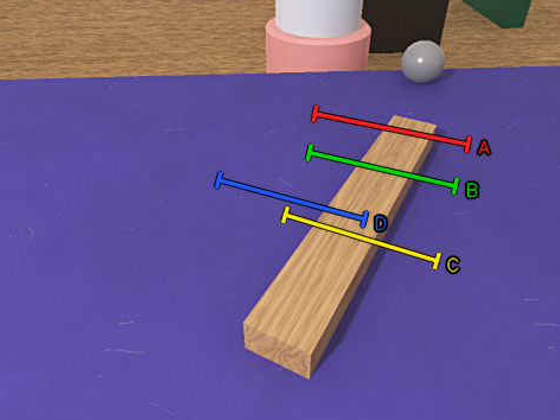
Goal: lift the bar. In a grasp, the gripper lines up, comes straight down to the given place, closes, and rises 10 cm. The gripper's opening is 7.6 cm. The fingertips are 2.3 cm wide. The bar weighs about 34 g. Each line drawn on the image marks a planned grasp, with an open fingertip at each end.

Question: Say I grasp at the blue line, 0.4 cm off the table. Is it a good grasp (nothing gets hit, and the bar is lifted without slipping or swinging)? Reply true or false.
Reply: false
